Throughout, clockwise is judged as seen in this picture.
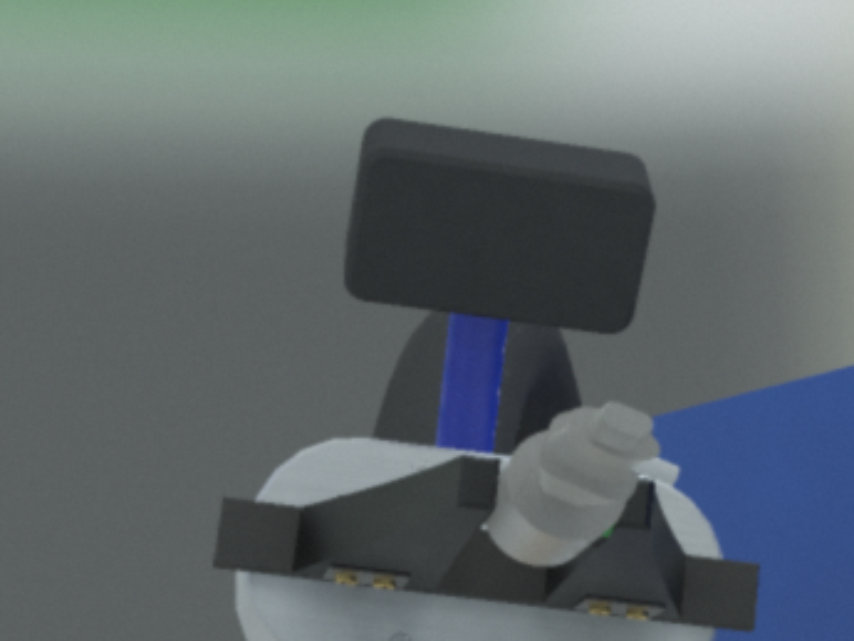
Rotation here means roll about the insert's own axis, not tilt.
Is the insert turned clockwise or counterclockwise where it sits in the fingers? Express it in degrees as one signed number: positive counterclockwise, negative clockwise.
-15
